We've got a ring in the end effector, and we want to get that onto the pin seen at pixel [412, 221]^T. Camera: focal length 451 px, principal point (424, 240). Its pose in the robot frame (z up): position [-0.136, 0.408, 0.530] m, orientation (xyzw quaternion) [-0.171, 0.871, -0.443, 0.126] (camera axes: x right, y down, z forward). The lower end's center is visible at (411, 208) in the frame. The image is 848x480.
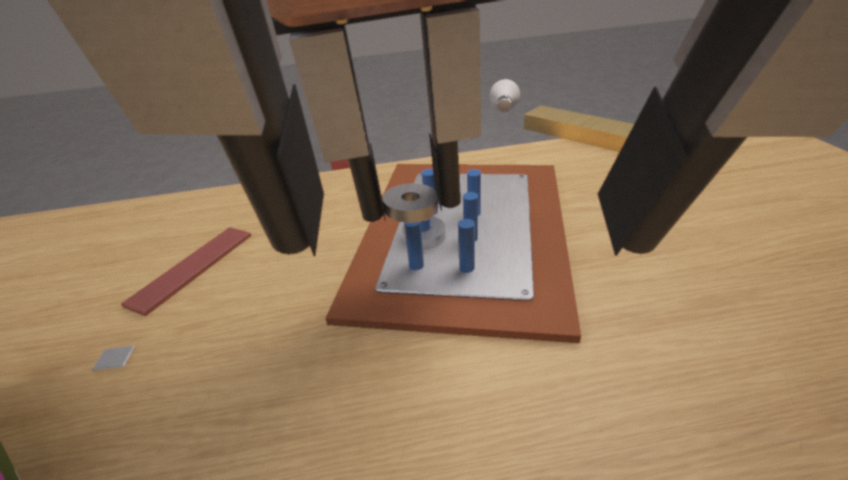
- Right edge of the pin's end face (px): (420, 221)
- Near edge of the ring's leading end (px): (412, 223)
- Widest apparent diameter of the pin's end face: 17 px
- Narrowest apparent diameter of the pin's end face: 9 px
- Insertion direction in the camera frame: [0.07, 0.81, 0.58]
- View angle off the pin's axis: 57°
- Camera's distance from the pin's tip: 29.2 cm
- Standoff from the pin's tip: 18.2 mm
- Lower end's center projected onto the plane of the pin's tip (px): (413, 233)
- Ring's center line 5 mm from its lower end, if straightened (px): (410, 201)
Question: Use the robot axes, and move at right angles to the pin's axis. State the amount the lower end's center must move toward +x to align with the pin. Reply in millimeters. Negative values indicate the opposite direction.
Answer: 6.5
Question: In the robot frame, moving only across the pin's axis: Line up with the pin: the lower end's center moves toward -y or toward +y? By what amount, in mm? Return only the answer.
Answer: 11.7 mm -y
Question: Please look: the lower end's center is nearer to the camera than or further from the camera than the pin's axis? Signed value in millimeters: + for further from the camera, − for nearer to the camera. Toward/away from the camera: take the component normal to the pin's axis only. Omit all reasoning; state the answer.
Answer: -13.4
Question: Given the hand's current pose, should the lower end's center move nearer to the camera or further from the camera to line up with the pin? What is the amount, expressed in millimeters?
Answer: 13.4 mm further
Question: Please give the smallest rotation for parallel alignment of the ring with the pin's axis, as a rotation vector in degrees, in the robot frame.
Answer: [-2, 2, 0]
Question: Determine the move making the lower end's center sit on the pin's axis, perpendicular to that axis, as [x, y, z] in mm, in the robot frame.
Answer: [6.5, -11.7, 0.0]
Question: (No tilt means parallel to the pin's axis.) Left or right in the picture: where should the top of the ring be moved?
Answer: Left
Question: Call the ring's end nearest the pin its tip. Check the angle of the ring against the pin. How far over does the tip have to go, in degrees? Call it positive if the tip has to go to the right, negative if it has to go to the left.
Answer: +3°
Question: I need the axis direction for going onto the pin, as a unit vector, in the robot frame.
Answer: [0.00, 0.00, -1.00]
